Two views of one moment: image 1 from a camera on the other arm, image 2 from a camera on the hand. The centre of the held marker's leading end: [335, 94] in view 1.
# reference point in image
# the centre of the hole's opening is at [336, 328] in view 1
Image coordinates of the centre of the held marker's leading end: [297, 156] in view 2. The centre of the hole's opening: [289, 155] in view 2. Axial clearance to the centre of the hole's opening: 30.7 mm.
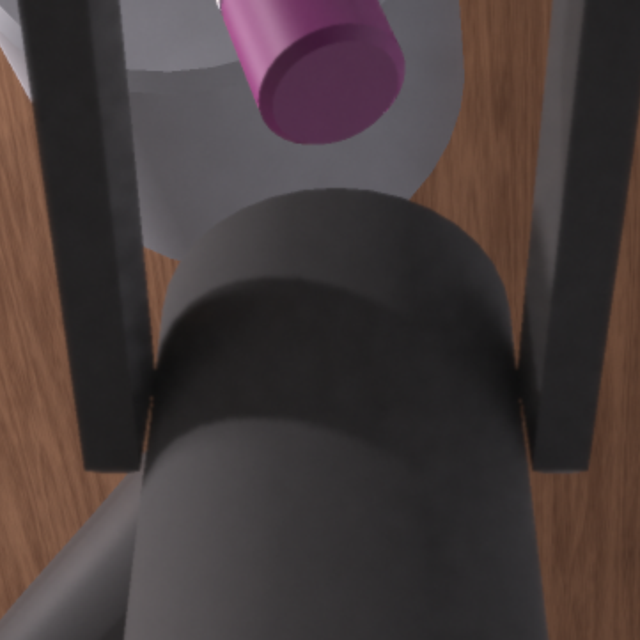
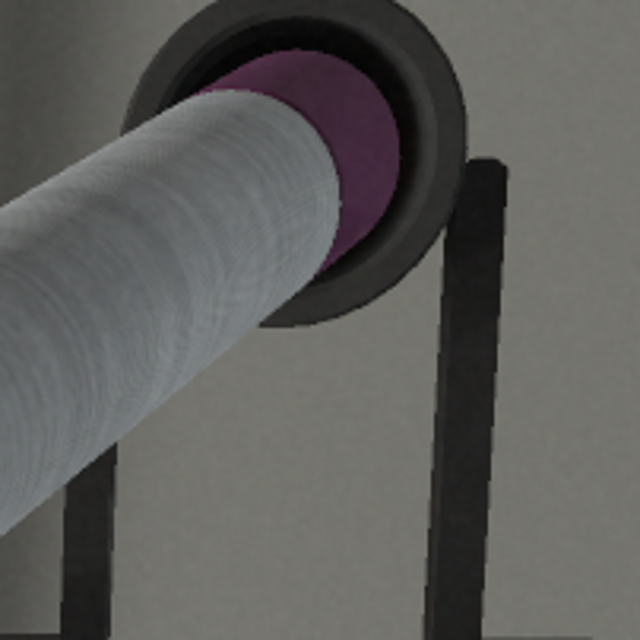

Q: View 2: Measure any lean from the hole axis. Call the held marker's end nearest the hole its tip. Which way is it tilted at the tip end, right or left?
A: right

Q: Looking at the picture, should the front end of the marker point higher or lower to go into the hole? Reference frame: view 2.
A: lower

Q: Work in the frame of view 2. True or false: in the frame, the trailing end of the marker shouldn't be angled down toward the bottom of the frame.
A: True
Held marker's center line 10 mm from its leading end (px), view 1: [302, 18]
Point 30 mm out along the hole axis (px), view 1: [336, 96]
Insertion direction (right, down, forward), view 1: [0.00, 0.76, -0.65]
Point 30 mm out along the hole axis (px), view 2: [298, 159]
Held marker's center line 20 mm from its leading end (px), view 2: [196, 227]
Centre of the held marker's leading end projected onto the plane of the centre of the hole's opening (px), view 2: [289, 152]
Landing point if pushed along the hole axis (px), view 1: [335, 330]
